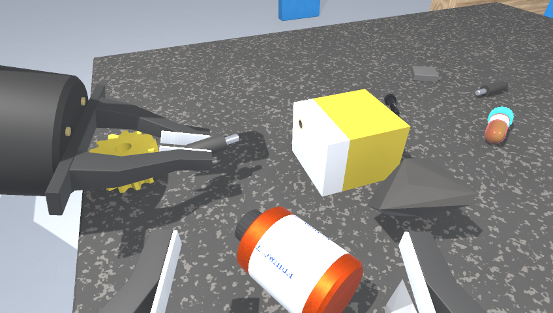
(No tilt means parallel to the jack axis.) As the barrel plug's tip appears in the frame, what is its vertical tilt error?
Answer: Tip tilted up
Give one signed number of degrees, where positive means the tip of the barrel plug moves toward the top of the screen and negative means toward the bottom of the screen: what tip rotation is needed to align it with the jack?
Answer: -6.2
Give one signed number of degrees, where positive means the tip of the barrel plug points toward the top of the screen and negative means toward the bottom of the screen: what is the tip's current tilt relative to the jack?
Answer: 6.2
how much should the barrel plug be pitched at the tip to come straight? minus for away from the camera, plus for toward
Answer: +7.9°
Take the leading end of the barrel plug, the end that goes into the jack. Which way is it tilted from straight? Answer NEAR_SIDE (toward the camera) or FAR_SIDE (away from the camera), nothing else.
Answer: FAR_SIDE
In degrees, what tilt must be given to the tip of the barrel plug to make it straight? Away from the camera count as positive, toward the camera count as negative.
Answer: -7.9°
